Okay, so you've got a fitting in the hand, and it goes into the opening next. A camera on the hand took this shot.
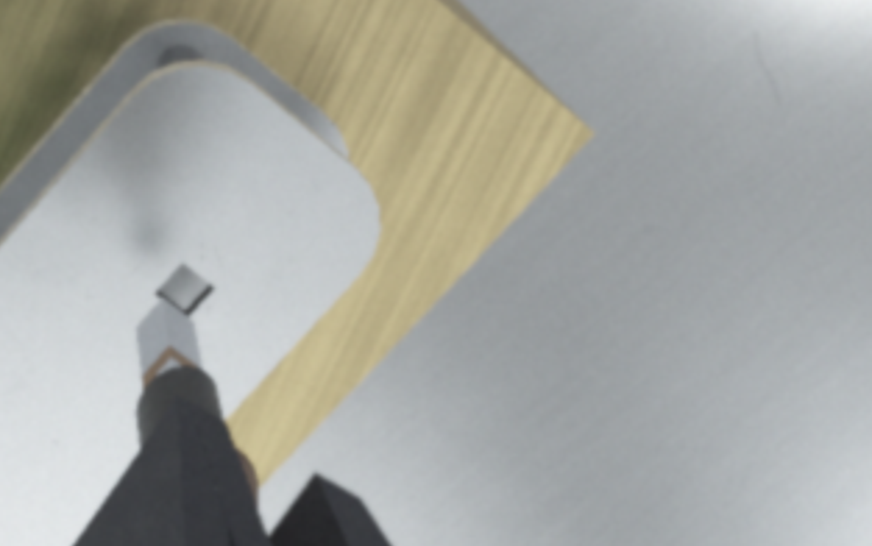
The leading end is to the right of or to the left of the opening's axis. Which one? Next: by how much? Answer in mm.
2.3 mm left
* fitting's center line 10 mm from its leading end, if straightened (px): [174, 380]
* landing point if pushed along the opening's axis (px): [157, 280]
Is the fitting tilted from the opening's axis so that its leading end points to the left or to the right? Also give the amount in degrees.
1° right
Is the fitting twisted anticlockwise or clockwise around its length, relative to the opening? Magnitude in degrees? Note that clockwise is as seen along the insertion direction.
1° anticlockwise
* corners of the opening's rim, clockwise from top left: [182, 261], [215, 288], [186, 319], [153, 294]
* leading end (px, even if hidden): [164, 320]
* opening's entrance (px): [184, 291]
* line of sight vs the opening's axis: 27°
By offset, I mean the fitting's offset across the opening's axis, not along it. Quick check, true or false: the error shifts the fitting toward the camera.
True
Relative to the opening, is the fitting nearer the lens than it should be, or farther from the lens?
Nearer
